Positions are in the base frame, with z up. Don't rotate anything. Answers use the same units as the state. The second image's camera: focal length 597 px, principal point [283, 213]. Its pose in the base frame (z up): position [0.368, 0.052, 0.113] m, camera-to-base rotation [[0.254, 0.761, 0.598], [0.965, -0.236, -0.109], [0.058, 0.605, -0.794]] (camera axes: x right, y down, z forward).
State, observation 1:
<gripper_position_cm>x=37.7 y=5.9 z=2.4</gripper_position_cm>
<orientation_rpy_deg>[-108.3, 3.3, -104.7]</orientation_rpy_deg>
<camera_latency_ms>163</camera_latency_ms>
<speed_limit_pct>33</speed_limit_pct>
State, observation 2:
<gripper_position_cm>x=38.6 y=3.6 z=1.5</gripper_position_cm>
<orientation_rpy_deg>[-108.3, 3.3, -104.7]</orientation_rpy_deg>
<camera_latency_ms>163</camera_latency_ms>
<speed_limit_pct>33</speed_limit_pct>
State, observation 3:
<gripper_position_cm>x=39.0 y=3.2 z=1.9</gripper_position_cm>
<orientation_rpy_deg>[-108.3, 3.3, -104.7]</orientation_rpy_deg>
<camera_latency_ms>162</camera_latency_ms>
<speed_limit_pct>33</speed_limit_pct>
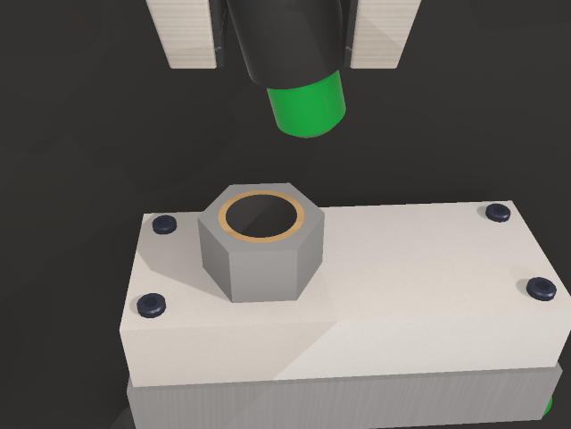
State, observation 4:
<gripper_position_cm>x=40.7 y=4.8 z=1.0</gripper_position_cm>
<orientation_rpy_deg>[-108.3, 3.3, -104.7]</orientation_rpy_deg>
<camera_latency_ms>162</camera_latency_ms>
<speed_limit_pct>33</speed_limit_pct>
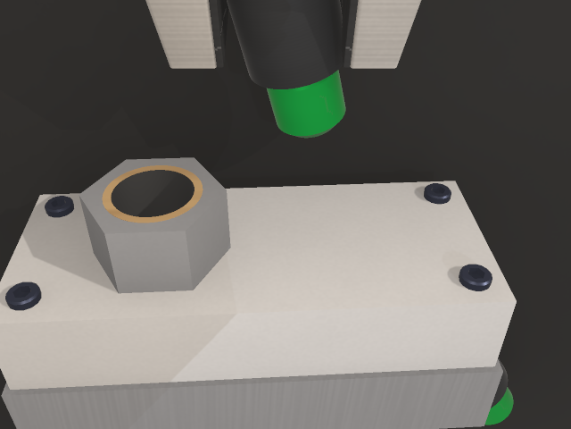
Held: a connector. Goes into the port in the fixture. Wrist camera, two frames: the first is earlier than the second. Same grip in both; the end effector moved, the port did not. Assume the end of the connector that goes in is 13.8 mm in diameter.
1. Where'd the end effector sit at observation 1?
x=37.7 y=5.9 z=2.4
